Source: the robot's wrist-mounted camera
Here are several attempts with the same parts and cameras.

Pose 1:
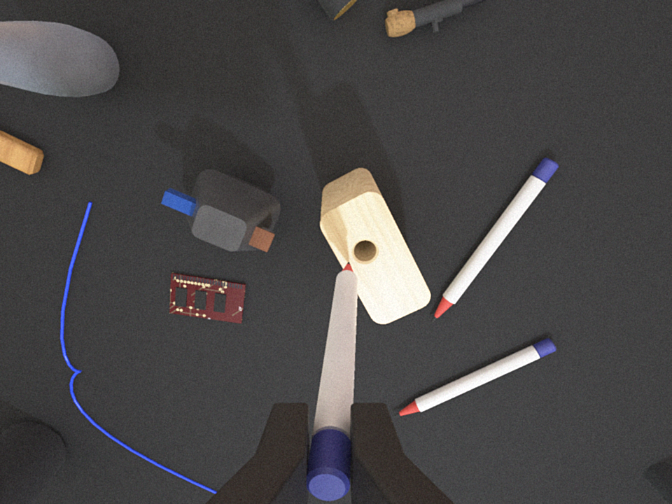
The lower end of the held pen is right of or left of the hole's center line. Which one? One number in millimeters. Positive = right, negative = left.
-9.5

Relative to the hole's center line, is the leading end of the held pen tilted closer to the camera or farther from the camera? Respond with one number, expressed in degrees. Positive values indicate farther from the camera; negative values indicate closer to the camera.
1

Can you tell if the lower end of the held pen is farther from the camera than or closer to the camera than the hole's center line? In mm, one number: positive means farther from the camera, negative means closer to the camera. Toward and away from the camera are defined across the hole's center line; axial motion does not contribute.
4.5

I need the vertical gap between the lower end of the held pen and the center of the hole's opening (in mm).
0.2

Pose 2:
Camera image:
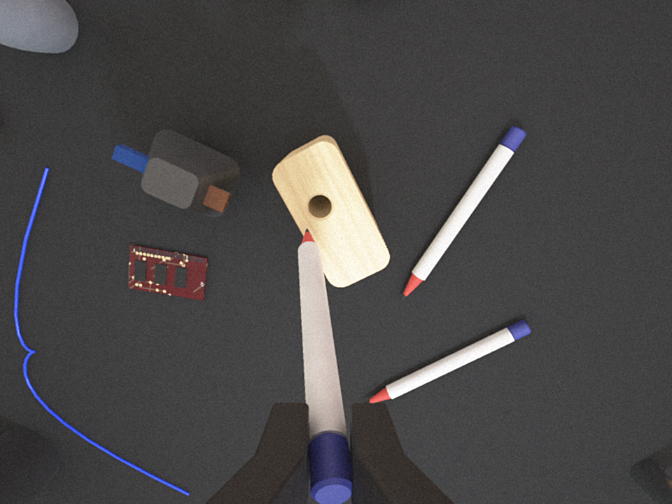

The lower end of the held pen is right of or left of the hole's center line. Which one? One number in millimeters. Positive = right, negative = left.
-6.6

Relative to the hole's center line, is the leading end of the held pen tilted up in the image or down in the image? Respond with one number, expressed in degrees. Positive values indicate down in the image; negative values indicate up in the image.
-12

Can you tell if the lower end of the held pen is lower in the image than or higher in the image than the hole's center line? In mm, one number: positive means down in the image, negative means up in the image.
11.4

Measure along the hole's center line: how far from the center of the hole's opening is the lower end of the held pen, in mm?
Unclear when looking along the axis: probably 0 to 13 mm. A look from the side would help.

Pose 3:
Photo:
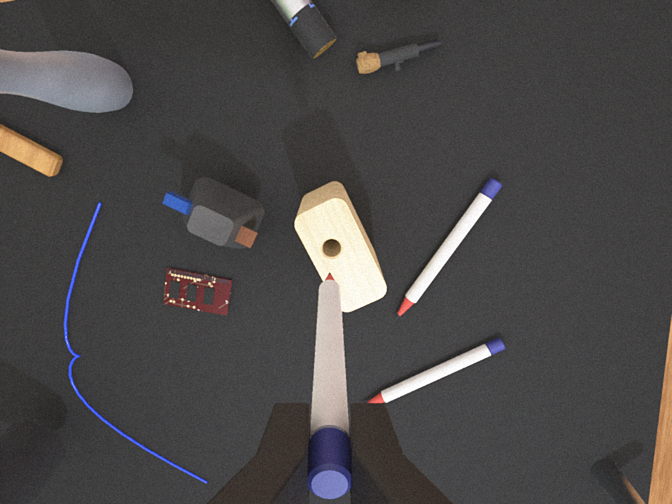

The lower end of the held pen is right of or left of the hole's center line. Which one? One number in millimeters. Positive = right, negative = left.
-1.3

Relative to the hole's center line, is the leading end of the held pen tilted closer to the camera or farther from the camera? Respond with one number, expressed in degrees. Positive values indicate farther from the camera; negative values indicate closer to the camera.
0

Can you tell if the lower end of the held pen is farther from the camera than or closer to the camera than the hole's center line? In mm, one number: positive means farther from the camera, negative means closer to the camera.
1.0

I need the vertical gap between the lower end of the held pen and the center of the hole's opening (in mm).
40.4

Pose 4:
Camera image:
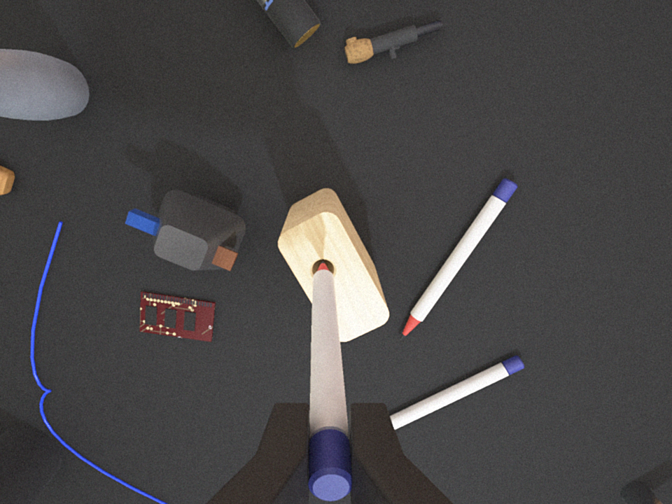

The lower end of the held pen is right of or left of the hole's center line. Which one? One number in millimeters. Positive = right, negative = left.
-0.3

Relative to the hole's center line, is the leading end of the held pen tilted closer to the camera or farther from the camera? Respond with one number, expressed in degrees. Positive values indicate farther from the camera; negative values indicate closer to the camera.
-2

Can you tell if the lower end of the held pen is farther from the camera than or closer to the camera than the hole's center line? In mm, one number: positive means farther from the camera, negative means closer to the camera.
-5.0

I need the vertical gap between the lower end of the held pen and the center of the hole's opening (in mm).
0.5

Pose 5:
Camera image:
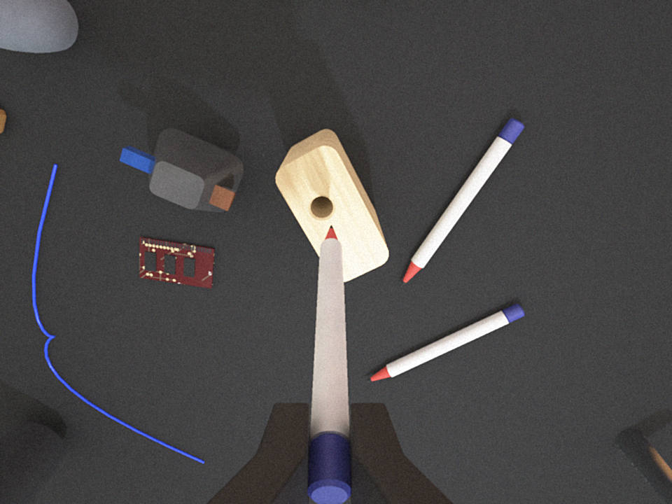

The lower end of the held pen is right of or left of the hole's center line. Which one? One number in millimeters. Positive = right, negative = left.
5.2

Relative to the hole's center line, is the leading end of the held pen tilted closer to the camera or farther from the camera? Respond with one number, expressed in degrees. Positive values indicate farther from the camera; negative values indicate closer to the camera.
-8

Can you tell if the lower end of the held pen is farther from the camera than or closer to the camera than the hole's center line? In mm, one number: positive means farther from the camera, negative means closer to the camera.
6.3

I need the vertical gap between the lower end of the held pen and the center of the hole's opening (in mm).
10.1

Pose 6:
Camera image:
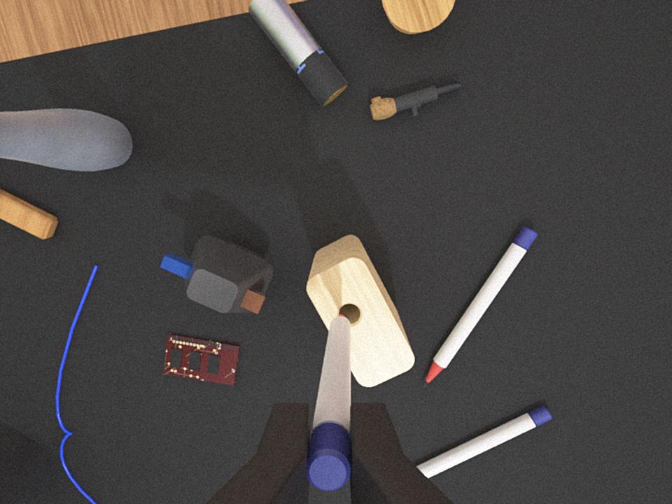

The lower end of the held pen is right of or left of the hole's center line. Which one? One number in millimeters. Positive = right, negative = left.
-4.5

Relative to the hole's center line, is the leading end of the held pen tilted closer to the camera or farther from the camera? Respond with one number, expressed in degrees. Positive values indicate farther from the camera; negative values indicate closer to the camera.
6

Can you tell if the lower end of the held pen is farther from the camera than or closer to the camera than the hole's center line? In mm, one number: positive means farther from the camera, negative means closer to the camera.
-0.3

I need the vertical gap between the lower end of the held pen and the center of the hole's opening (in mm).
0.2
